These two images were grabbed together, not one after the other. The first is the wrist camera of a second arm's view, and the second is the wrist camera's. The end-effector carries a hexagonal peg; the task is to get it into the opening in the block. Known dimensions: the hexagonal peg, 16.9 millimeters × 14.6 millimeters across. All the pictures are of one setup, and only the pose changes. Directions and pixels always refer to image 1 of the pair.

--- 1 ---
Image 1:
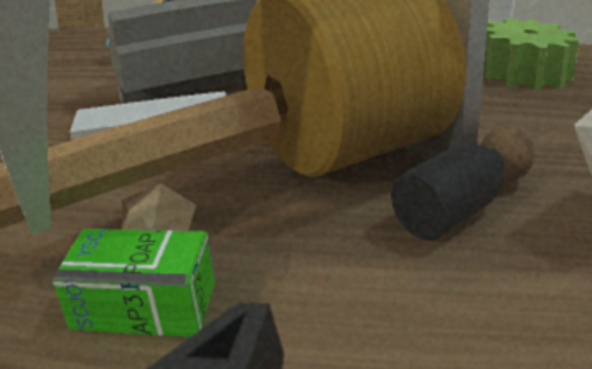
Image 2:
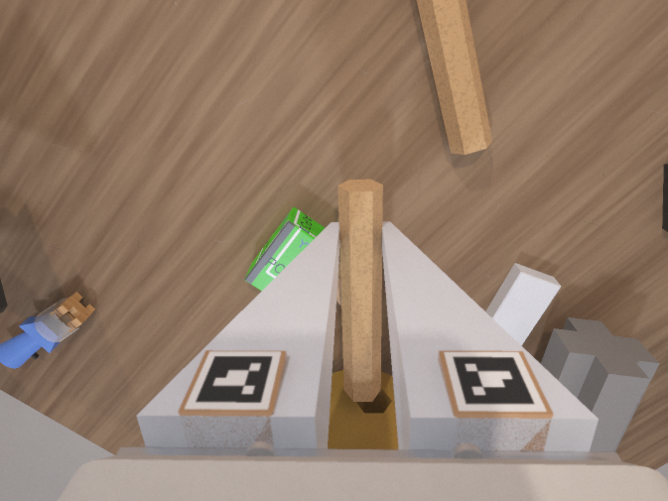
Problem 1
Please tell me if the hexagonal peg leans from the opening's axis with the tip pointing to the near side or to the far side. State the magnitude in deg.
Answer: 0 deg

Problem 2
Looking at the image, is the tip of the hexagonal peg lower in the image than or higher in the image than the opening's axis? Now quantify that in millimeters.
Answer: 3.1 mm lower

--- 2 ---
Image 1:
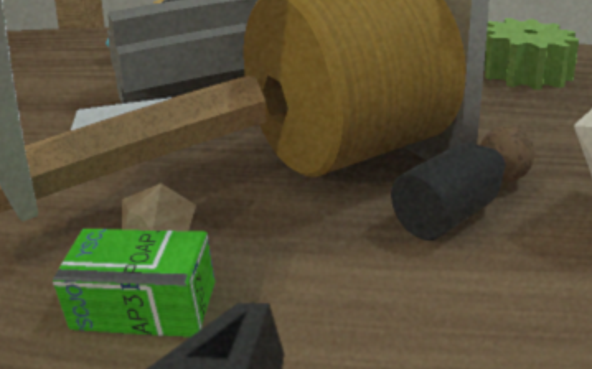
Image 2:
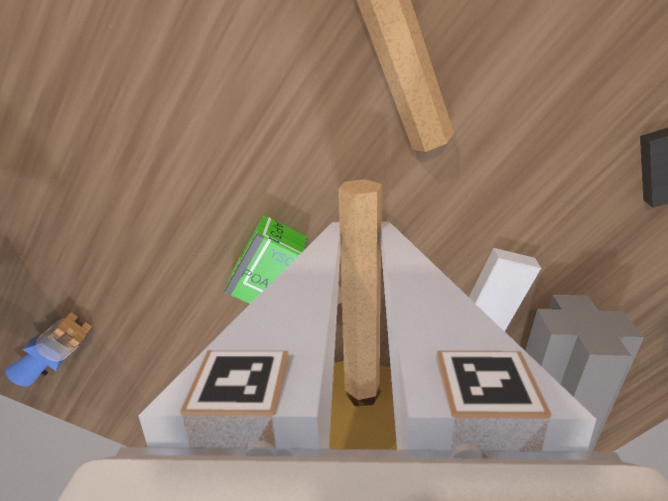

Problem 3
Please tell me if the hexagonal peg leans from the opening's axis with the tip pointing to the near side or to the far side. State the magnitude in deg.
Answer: 7 deg to the near side

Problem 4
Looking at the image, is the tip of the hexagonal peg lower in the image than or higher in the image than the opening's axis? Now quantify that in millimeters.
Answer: 2.0 mm higher

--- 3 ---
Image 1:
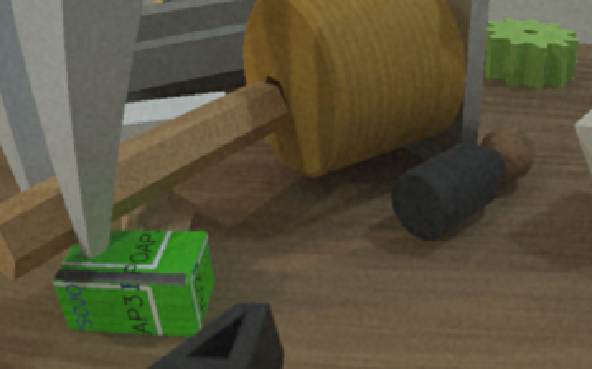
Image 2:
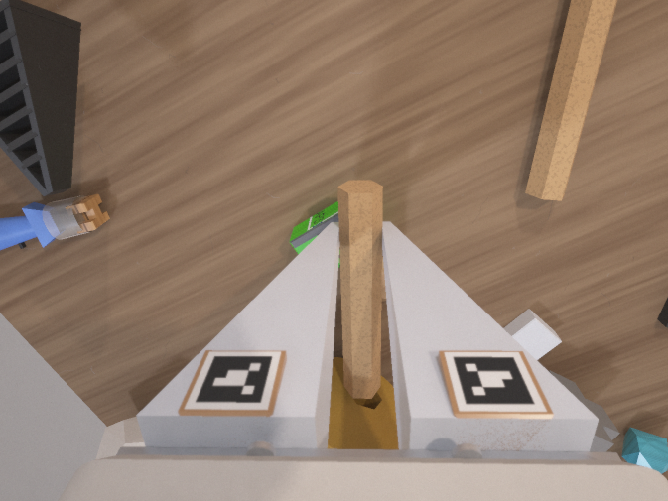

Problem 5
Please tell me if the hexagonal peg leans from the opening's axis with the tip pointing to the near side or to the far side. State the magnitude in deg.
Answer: 20 deg to the far side

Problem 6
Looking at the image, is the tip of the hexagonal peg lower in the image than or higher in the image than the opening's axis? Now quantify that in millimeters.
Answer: 1.1 mm lower

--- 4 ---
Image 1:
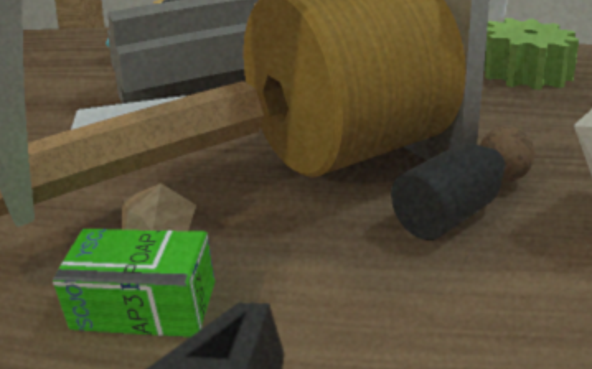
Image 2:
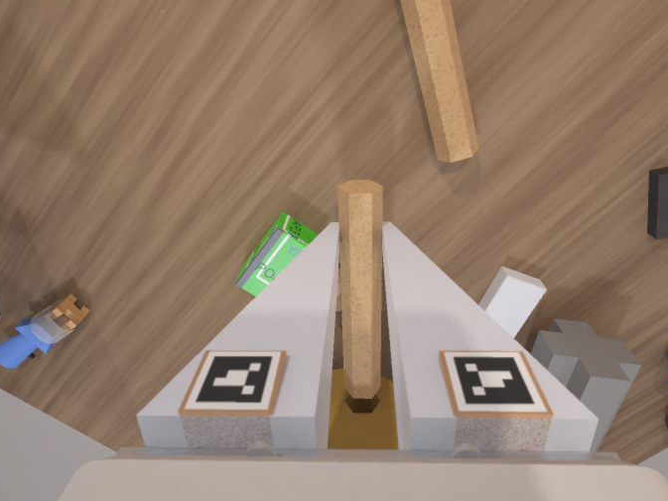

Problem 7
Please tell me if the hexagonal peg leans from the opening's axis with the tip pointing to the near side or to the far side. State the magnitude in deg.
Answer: 0 deg

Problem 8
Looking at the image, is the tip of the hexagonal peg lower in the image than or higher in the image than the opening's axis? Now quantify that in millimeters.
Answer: 0.0 mm
